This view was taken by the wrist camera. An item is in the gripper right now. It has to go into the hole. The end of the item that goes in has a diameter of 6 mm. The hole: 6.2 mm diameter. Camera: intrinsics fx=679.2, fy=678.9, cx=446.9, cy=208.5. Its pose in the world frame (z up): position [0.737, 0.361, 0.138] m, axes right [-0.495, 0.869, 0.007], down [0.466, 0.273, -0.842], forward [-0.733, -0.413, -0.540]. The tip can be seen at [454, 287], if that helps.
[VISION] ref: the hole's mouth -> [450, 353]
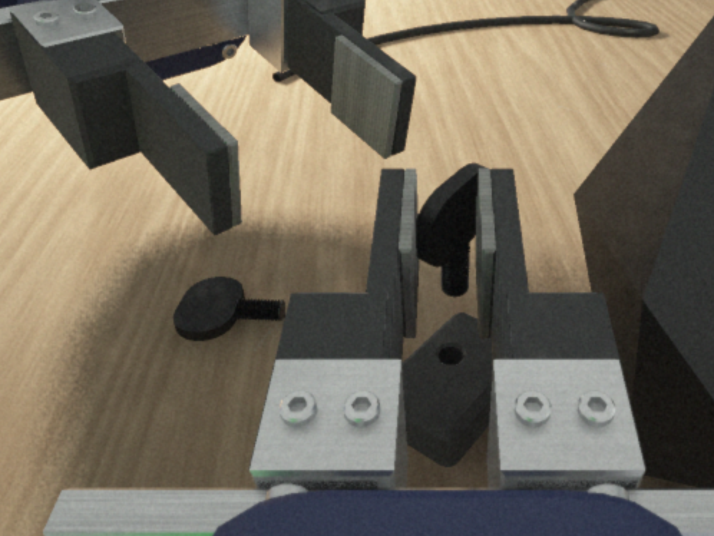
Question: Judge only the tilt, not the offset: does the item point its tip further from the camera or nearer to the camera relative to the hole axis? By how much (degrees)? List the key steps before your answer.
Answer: Tip at [454, 287]
20 mm back along its center line: [455, 216]
If it were straight, that would be at [456, 209]
The difference has a component of 6.9 px nearer to the camera
At about 2.77 px/mm, that's 6.9 / 2.77 = 2.5 mm
Its rear end leans asin(2.5 / 20) = 7° that way, so its tip points further from the camera
So: Further, 7°
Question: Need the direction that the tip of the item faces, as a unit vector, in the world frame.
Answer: [-0.11, -0.06, -0.99]
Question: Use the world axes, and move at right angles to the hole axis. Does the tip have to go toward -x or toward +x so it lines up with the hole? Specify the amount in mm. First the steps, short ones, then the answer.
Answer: Move to the right ≈ -0.7 mm, along [-0.48, 0.88, 0.00]
Move further from the camera ≈ 7.4 mm, along [-0.88, -0.48, 0.00]
x: -0.7 × -0.48 + 7.4 × -0.88 = -6.2 mm
So: -x, 6.2 mm
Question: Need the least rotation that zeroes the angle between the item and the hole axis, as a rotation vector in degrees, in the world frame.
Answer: [3, -6, 0]
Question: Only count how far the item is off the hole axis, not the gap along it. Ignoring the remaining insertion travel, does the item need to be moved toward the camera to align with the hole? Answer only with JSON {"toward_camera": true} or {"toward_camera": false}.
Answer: {"toward_camera": false}
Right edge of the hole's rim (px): [463, 353]
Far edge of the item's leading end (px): [454, 277]
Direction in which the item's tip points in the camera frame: [-0.01, 0.77, 0.64]
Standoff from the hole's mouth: 26.7 mm
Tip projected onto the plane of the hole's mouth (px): [453, 376]
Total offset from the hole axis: 7.4 mm
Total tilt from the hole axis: 7°
